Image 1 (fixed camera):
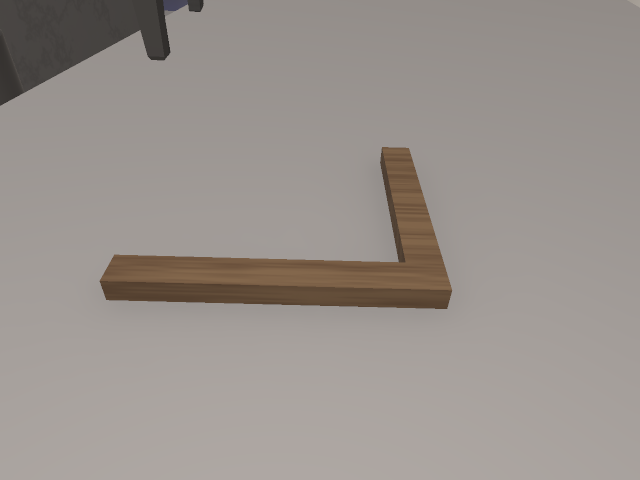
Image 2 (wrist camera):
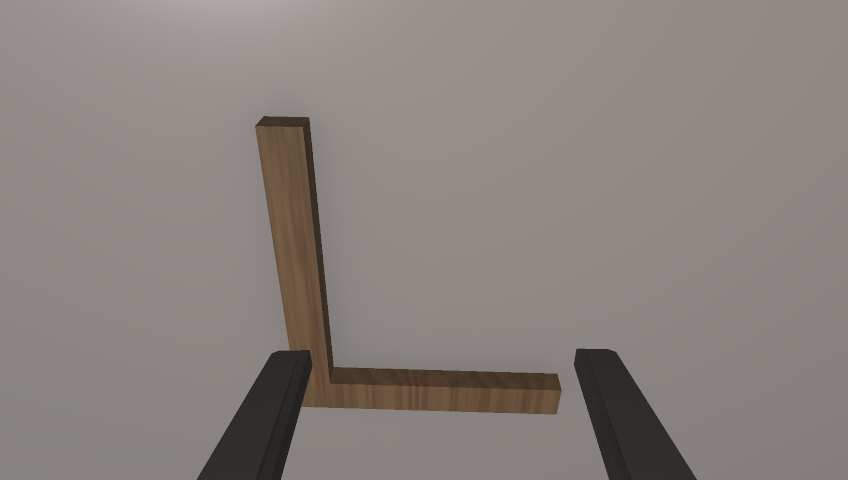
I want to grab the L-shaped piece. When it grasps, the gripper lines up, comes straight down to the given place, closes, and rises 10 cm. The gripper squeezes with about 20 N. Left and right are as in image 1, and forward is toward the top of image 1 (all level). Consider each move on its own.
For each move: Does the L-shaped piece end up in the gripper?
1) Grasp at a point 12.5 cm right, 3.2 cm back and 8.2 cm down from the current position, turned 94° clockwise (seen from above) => No.
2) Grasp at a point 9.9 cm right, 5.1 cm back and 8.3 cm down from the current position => No.
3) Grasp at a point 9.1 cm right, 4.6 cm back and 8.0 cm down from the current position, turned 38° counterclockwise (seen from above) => Yes.
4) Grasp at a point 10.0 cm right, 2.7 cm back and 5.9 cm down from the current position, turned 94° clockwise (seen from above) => No.
